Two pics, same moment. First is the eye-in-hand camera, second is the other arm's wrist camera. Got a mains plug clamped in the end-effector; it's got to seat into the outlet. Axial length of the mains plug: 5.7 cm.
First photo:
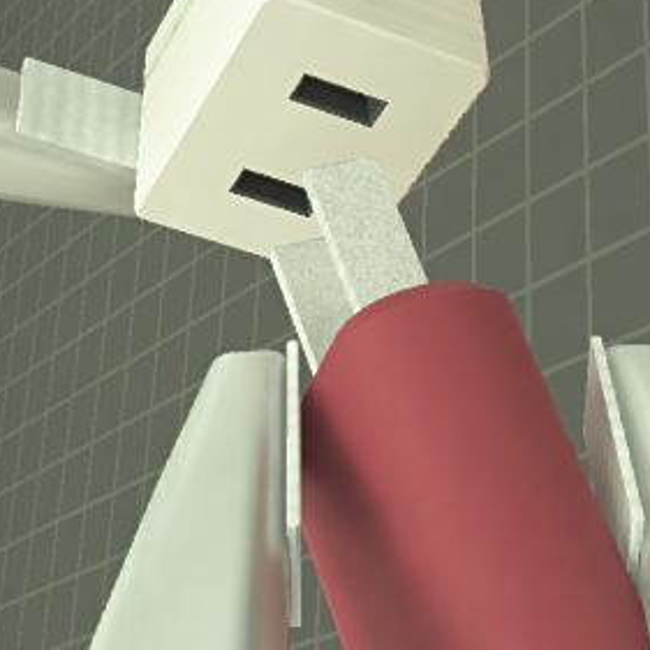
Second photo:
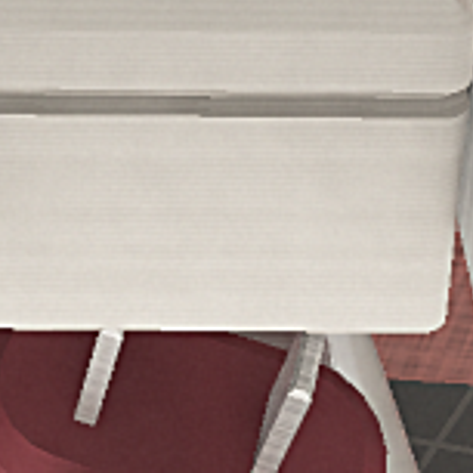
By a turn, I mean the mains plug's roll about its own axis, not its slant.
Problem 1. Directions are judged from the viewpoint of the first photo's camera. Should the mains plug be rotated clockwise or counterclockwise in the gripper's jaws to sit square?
Counterclockwise

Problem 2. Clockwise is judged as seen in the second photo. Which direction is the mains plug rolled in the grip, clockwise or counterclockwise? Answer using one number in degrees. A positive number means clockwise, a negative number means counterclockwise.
-14

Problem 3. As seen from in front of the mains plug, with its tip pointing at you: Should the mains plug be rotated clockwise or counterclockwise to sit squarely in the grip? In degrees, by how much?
Clockwise, 14°
